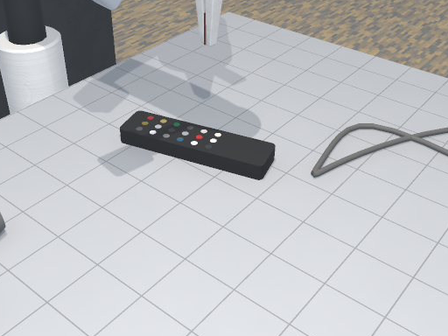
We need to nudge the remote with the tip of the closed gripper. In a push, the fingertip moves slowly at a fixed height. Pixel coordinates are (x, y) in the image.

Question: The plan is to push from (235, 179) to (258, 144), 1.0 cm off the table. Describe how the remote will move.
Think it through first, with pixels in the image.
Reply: In the image, it goes mostly up.
The center of mass is at (195, 143).
The push's line passes right of the center of mass.
Pushing up, right of the center of mass, turns it counterclockwise.
Answer: It slides, and turns counterclockwise by about 30° (seen from above).
